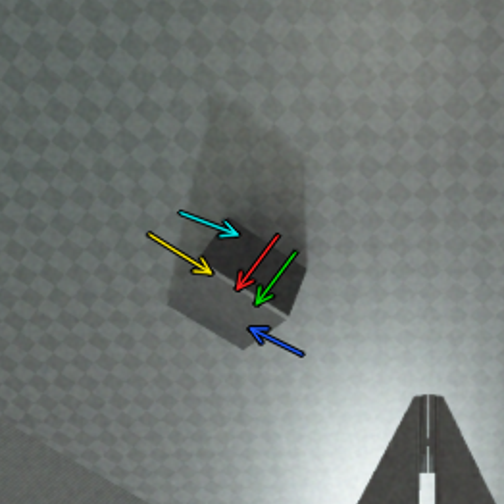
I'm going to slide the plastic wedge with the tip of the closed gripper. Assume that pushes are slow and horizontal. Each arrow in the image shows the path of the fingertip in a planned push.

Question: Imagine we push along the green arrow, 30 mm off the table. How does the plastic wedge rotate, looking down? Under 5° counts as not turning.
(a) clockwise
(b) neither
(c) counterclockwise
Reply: a

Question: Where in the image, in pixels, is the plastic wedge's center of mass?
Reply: (237, 288)

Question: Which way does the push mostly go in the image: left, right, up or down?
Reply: down

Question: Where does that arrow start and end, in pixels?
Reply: From (295, 252) to (256, 303)
